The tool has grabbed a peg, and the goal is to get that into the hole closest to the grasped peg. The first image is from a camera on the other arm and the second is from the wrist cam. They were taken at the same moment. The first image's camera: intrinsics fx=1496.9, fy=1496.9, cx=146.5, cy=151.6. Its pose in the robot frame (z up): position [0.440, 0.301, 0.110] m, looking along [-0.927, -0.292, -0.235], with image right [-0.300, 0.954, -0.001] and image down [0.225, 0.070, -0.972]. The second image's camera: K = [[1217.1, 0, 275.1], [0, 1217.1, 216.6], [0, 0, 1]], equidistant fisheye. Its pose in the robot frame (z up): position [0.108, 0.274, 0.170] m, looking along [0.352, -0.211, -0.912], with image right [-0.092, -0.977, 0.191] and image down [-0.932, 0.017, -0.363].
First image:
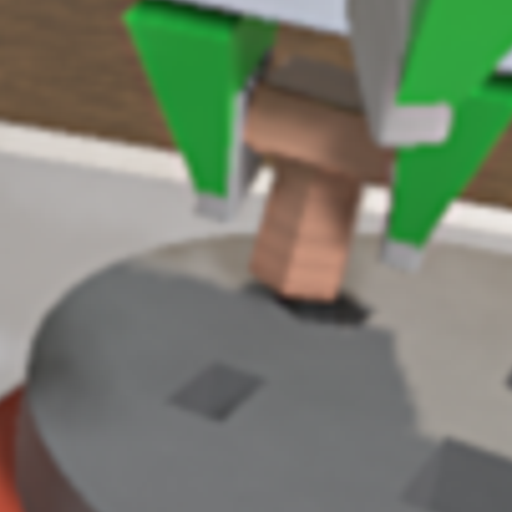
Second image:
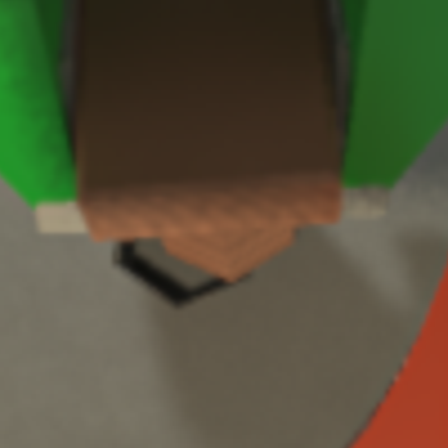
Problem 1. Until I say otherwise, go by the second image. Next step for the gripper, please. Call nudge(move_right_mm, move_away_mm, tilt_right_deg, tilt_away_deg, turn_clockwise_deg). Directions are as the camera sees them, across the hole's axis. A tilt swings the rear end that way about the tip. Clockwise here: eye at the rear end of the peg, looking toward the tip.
nudge(-6.1, -0.5, 4, -1, 8)
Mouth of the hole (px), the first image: (322, 303)
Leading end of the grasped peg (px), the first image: (295, 278)
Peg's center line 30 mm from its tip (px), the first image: (332, 134)
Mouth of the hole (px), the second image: (185, 233)
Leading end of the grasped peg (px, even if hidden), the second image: (228, 216)
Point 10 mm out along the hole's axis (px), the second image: (182, 205)
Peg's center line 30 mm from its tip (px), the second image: (209, 114)
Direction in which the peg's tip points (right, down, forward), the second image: [0.04, 0.39, 0.92]
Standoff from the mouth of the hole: 3.9 mm
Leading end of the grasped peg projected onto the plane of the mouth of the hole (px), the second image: (228, 226)
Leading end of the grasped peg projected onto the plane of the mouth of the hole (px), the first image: (291, 296)

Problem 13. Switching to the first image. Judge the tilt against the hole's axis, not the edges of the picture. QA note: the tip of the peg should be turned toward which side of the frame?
Right
